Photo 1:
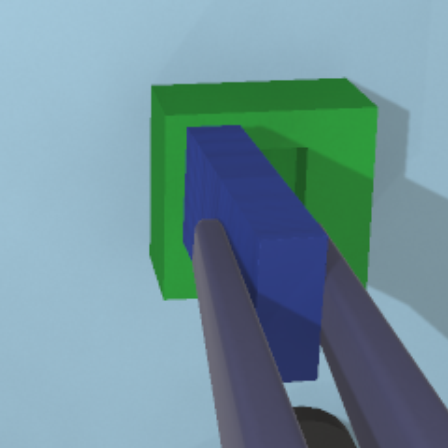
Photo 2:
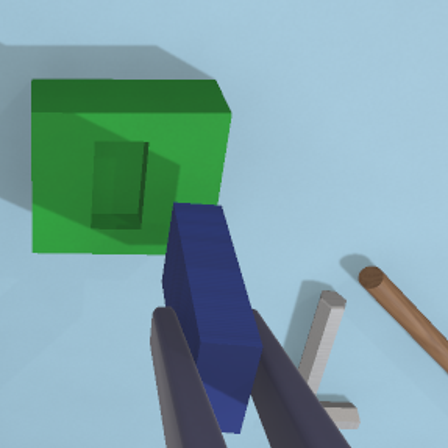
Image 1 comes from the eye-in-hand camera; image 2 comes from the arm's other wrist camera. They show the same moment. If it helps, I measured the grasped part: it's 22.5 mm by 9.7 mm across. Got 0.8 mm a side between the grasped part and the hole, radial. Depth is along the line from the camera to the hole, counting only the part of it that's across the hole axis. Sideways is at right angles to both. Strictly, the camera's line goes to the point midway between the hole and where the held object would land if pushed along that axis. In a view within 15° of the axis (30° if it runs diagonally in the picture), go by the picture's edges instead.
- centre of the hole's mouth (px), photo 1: (276, 206)
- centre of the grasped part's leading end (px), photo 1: (210, 183)
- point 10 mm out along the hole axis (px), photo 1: (296, 238)
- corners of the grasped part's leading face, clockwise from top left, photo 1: (187, 127), (239, 124), (233, 238), (182, 241)
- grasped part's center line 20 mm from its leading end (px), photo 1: (254, 254)
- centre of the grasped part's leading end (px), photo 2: (190, 244)
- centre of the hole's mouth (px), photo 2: (118, 187)
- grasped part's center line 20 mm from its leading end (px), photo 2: (207, 325)
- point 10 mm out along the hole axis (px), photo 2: (124, 219)
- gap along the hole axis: 6.9 mm
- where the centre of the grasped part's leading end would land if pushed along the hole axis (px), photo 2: (183, 221)
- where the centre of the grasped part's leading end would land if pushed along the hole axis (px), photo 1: (200, 163)
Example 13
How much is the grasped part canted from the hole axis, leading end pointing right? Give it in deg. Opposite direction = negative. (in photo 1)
-3
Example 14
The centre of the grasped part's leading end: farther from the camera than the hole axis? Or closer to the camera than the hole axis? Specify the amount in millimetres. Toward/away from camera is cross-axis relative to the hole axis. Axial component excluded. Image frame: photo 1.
15.5 mm closer
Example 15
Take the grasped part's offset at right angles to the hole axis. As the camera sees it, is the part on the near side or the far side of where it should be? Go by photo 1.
the near side
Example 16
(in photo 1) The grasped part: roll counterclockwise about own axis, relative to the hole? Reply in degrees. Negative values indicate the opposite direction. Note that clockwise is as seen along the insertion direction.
-1
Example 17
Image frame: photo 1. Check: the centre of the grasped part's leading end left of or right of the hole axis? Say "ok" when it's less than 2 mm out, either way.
left
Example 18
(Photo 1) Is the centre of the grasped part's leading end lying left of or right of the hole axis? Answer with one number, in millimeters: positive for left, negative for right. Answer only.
8.5
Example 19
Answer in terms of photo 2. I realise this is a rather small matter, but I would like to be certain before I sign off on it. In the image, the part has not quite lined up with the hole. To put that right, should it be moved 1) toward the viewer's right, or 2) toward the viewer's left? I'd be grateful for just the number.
2
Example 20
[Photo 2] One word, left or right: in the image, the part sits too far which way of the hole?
right
